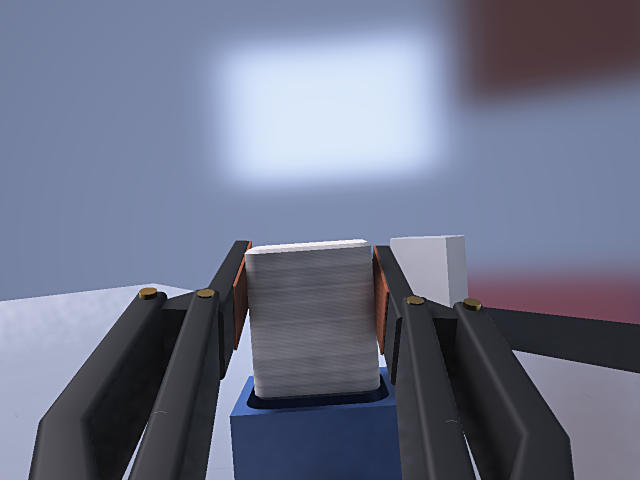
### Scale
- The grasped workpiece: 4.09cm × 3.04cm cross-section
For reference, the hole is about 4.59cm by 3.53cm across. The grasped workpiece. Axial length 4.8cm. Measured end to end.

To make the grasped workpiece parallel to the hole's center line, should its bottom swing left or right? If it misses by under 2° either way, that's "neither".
neither
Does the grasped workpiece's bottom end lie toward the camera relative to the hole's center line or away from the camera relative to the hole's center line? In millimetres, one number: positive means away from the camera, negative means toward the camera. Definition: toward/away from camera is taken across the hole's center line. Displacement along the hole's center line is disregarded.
+2
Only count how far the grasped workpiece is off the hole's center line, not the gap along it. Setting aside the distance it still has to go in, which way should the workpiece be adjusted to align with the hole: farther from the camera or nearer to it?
Nearer
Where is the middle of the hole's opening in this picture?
(317, 388)
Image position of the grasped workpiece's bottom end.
(318, 383)
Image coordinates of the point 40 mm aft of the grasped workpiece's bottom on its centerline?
(310, 267)
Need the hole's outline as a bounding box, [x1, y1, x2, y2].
[242, 369, 392, 411]
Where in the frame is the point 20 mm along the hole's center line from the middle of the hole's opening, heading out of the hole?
(313, 330)
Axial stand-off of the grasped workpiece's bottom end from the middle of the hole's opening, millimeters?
1 mm
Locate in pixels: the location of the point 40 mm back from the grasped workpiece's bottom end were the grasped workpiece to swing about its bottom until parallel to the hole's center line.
(309, 267)
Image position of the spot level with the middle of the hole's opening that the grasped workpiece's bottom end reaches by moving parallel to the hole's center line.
(318, 386)
